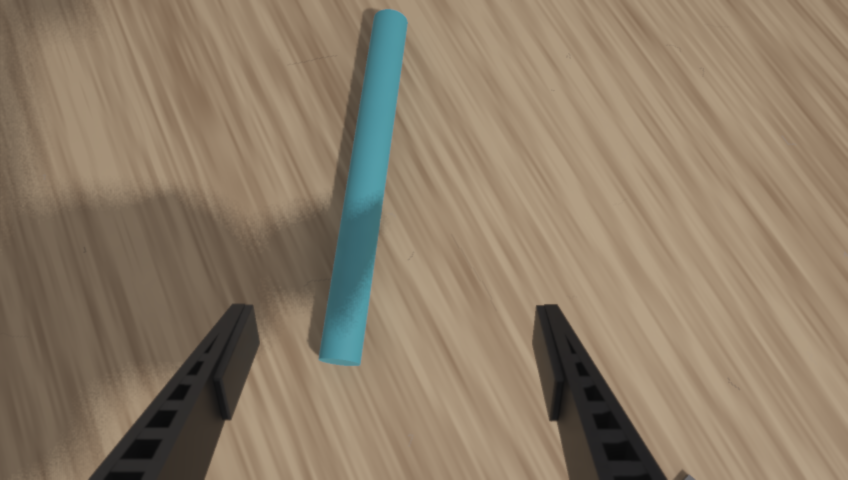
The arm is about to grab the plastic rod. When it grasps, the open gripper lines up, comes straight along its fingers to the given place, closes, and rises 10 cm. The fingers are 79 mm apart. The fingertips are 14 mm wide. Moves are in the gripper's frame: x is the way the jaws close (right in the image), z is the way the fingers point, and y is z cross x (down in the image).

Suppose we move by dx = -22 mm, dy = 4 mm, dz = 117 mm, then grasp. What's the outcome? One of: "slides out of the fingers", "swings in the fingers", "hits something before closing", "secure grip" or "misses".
slides out of the fingers

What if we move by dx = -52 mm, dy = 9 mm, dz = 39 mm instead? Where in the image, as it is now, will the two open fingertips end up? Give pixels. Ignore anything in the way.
[140, 273] and [365, 273]

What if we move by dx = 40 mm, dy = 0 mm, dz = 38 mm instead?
[401, 255] and [634, 255]
